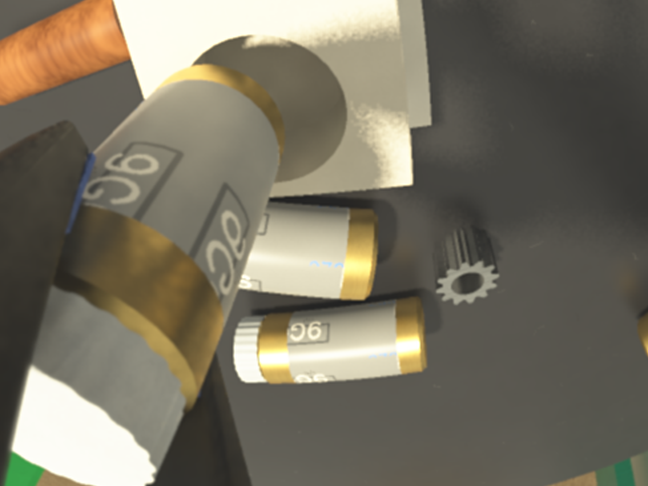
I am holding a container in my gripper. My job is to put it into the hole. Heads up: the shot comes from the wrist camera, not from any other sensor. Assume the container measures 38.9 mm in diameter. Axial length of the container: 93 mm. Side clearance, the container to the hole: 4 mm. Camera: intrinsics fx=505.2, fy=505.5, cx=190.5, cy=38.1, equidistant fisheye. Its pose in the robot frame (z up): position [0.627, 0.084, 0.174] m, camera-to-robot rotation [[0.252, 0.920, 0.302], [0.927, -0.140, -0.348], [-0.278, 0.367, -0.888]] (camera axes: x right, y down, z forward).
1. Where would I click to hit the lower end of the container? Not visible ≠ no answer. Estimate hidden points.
[215, 128]
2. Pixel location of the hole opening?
[261, 114]
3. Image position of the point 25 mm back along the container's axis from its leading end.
[186, 176]
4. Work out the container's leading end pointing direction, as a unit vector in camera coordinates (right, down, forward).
[0.31, -0.29, 0.91]
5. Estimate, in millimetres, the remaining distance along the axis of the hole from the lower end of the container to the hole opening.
4 mm
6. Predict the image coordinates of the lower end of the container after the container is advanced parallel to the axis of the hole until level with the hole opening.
[219, 121]
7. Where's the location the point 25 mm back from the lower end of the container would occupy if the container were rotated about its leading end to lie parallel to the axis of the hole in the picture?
[190, 183]
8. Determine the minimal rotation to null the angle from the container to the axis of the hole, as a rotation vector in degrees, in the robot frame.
[-1, 5, 0]
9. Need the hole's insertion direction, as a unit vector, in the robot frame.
[0.00, 0.00, -1.00]
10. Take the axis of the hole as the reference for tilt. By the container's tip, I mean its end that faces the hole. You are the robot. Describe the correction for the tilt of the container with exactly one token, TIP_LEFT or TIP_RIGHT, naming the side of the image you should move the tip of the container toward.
TIP_LEFT
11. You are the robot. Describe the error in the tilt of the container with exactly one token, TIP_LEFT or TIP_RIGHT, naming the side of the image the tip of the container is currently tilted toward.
TIP_RIGHT
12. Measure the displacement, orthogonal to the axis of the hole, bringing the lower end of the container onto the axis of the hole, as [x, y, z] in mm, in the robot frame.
[-0.9, 12.4, 0.0]
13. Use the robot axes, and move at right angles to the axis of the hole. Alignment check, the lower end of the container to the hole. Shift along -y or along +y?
+y
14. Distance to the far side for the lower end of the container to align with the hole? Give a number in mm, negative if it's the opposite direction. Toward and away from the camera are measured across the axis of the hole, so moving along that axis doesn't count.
-7
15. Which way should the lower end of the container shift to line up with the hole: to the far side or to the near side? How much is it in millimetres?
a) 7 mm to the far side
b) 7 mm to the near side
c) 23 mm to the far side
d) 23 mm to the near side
b
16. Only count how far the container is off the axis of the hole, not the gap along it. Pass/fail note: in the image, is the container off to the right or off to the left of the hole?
Off to the left
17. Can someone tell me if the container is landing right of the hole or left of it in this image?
It's landing left of it.
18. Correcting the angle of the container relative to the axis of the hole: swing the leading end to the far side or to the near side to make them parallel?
Near side
